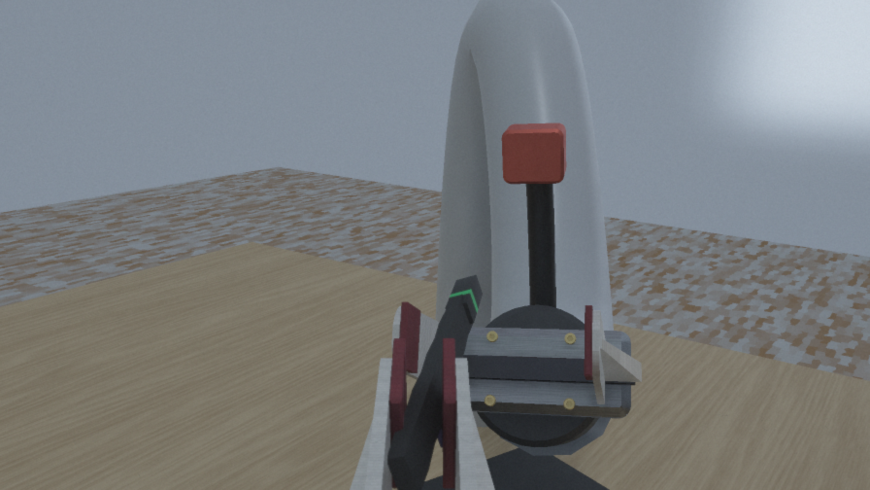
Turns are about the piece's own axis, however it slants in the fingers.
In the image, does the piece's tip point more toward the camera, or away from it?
away

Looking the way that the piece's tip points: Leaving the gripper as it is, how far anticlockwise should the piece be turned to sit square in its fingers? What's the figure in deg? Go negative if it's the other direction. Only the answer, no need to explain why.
-19

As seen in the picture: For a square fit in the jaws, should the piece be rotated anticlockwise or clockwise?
clockwise

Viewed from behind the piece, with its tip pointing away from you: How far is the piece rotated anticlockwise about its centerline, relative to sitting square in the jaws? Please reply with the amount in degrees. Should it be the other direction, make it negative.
19
